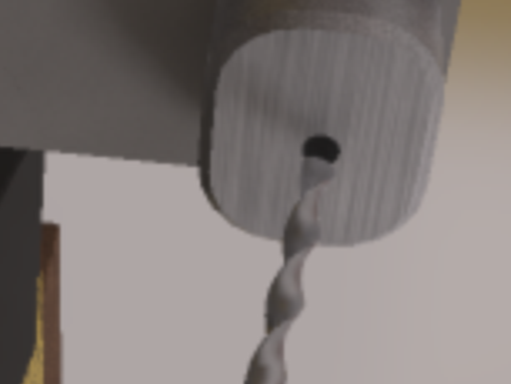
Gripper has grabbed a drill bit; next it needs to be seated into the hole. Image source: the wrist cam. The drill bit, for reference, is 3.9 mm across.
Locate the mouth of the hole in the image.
[320, 150]

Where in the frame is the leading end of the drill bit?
[319, 165]

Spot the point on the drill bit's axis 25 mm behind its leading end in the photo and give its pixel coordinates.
[276, 339]

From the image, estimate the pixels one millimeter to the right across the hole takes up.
9.3

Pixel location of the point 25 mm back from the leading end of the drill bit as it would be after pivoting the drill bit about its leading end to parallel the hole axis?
[310, 326]

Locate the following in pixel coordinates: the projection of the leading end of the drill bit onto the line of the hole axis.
[319, 165]

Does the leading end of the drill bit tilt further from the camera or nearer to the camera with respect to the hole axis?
nearer

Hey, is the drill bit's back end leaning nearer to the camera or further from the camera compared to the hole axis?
further
